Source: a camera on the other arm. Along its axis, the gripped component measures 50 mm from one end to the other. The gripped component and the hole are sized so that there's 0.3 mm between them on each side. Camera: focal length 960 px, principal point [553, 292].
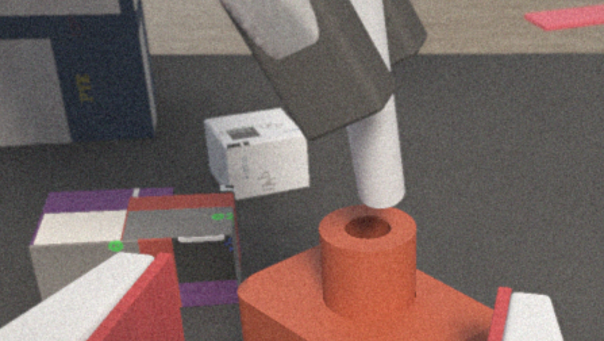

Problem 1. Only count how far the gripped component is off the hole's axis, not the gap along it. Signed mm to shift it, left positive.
2.3 mm
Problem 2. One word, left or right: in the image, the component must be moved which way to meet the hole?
left
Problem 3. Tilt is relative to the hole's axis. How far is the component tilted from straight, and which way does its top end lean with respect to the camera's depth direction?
20 degrees, top end toward the camera
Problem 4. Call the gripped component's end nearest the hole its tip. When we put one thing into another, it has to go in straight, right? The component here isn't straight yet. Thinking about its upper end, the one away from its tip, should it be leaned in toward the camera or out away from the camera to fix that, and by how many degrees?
Out away from the camera, 20 degrees.
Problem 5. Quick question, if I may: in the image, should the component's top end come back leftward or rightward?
It should come back 5° rightward.
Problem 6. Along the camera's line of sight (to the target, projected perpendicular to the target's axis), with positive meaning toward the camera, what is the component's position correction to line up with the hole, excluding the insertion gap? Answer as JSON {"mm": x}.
{"mm": -8.6}
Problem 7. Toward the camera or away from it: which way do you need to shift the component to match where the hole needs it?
Away
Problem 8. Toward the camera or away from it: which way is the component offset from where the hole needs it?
Toward
